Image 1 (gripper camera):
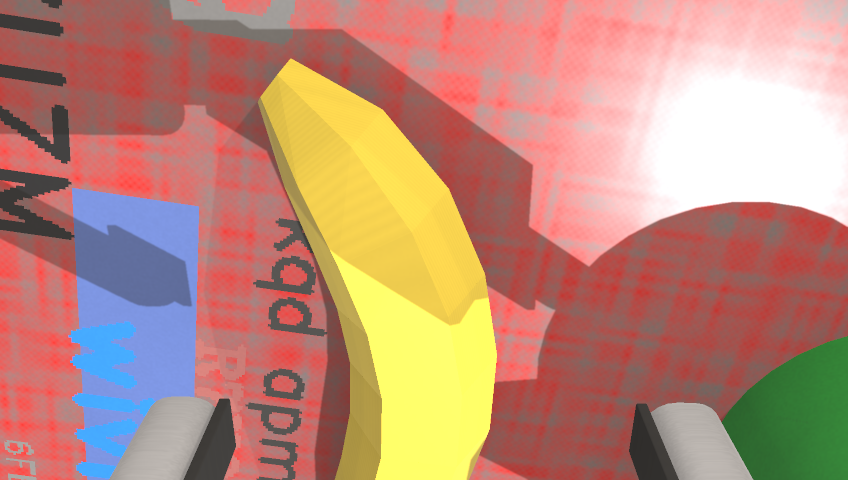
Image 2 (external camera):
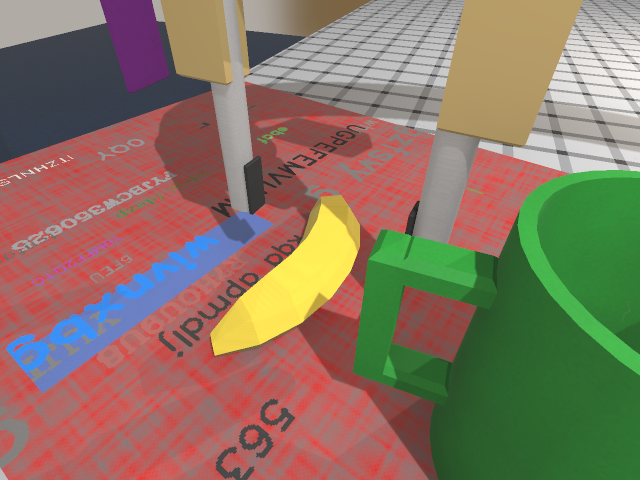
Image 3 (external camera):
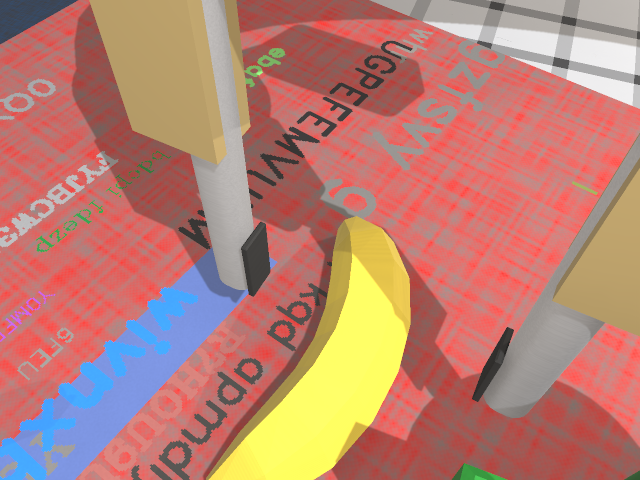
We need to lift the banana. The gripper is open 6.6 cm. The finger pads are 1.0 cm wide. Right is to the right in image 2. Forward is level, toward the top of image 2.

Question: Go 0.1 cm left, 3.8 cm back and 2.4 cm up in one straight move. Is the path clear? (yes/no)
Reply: no
